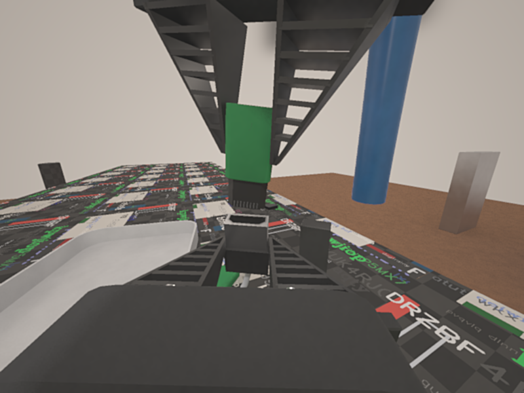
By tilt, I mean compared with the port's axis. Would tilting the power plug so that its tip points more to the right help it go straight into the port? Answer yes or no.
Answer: yes
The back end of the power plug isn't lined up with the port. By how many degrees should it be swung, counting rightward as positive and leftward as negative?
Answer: -5.0°
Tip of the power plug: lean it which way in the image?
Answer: Right
